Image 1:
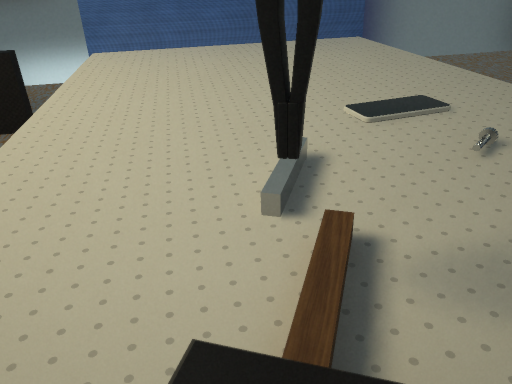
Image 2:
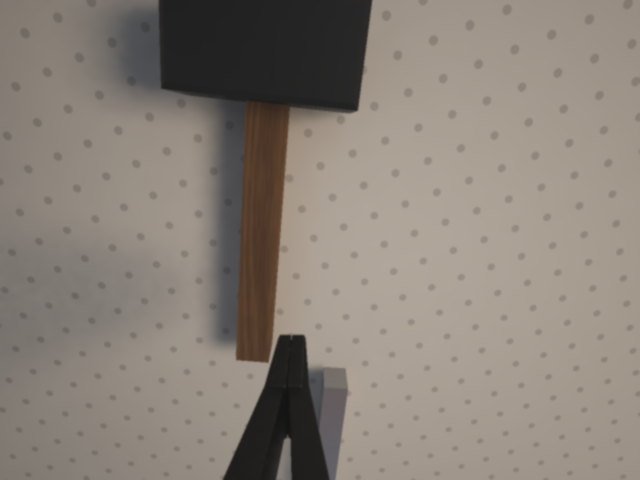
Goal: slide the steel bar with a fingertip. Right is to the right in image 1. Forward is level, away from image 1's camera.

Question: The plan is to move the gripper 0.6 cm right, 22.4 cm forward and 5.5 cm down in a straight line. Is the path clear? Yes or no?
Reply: Yes
